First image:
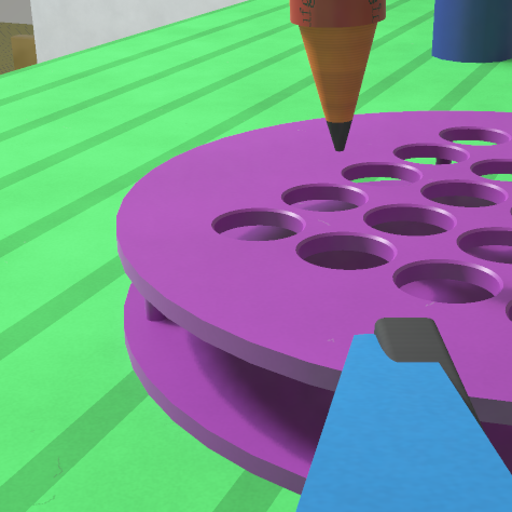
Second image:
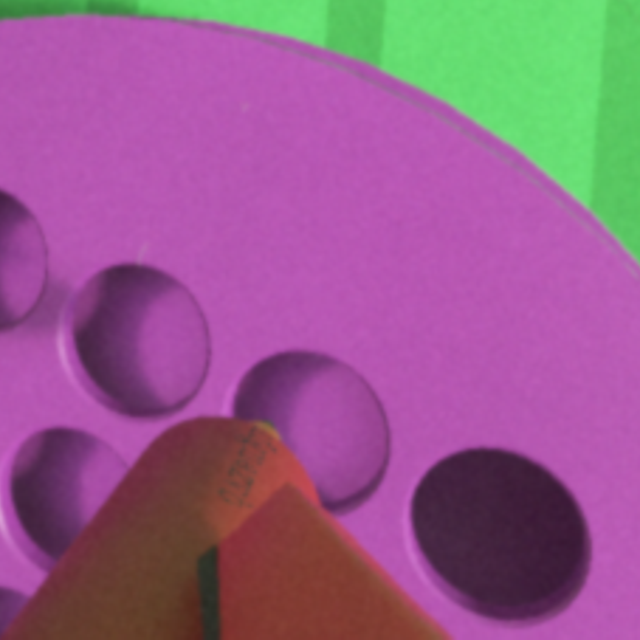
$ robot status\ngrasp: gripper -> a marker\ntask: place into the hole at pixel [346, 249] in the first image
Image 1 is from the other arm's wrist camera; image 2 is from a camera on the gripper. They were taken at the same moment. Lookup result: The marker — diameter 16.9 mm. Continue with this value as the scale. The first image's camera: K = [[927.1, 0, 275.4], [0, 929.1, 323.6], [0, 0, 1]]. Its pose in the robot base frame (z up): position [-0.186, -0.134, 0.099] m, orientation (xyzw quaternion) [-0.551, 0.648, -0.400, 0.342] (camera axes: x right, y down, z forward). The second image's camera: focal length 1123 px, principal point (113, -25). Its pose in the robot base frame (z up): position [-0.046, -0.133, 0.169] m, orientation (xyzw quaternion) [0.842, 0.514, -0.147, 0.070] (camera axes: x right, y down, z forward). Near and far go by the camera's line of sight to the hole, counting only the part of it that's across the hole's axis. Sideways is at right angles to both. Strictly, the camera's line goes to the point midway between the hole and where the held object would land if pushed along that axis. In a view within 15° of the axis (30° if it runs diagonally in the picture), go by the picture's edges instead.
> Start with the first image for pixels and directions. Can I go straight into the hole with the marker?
Not yet. Swing the marker's back end 2° right, pivoting on its leading end. Shift the marker 2 mm right and 9 mm to the far side. Then slide it straight in.
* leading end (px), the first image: (339, 150)
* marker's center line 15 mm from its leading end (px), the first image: (338, 69)
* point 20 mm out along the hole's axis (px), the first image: (349, 156)
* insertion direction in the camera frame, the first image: [0.00, 0.89, 0.45]
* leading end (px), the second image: (266, 427)
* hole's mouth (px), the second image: (303, 433)
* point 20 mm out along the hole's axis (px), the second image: (274, 499)
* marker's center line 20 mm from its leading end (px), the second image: (231, 500)
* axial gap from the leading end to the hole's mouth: 24 mm
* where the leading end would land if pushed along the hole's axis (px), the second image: (302, 362)
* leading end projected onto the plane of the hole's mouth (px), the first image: (336, 265)
